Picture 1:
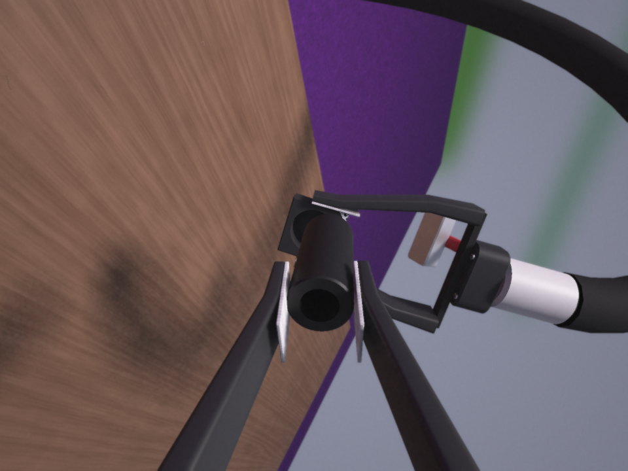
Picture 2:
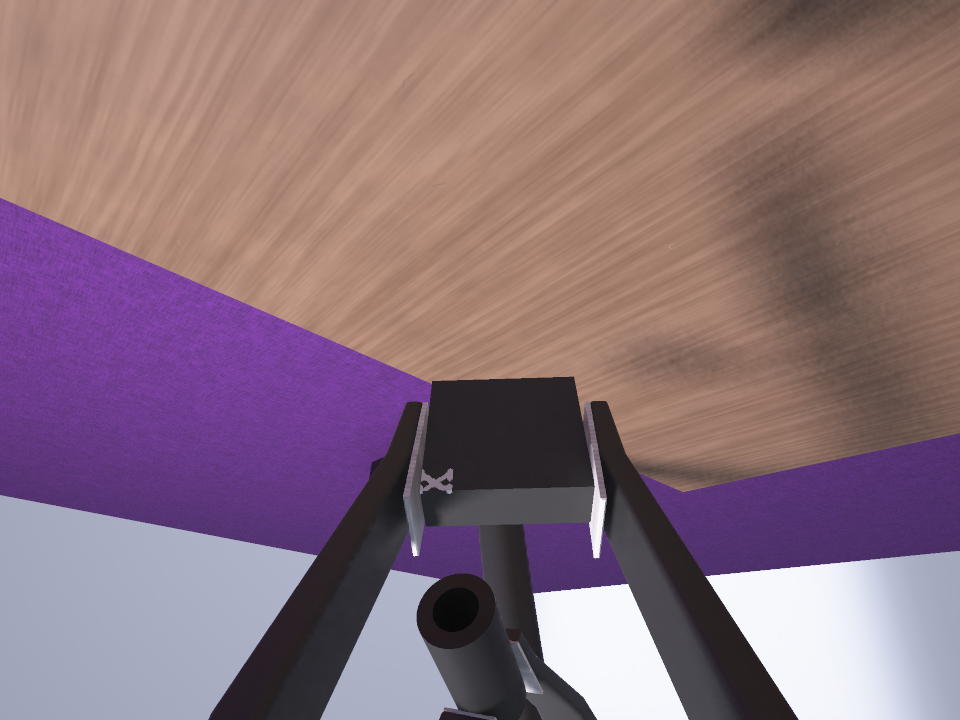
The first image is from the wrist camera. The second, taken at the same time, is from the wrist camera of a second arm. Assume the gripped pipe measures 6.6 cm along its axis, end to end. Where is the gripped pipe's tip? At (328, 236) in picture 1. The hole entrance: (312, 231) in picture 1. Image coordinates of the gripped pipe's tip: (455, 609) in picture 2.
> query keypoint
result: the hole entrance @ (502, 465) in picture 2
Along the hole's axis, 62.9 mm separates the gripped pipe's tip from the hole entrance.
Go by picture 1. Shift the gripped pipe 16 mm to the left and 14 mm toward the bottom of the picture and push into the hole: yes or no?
No. Swing the gripped pipe's rear end 10° toward the top of the picture, pivoting on its tip. Then make that move, and guide it straight in.
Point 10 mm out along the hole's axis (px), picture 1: (310, 235)
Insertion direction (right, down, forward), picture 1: [0.09, -0.27, 0.96]
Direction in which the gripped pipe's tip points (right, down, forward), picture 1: [0.08, -0.44, 0.90]
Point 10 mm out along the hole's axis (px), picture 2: (502, 486)
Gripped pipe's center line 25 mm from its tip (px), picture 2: (471, 646)
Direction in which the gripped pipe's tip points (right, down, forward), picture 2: [-0.21, -0.81, -0.55]
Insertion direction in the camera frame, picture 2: [-0.04, -0.78, -0.62]
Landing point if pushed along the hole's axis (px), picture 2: (439, 496)
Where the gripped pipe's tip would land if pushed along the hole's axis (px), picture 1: (333, 214)
